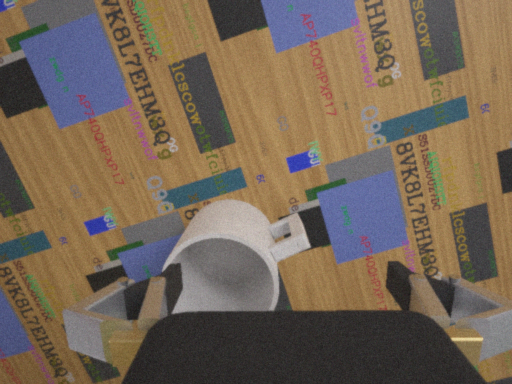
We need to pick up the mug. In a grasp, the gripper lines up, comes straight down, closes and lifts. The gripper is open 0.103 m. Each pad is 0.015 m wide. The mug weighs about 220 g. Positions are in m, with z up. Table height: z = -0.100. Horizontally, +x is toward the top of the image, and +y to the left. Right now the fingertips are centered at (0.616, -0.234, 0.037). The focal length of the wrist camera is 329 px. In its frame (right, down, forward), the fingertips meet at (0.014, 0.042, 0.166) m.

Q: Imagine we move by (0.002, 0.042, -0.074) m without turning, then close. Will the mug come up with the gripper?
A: No

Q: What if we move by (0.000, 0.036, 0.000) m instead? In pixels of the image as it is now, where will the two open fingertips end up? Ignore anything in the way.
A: (111, 275) and (314, 273)

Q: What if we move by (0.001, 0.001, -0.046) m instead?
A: (197, 239) and (358, 237)

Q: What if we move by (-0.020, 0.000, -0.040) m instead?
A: (198, 272) and (360, 271)

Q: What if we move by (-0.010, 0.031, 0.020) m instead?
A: (106, 316) and (331, 315)

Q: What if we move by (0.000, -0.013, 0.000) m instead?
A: (208, 276) and (413, 274)

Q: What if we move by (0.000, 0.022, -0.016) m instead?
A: (150, 261) and (336, 259)
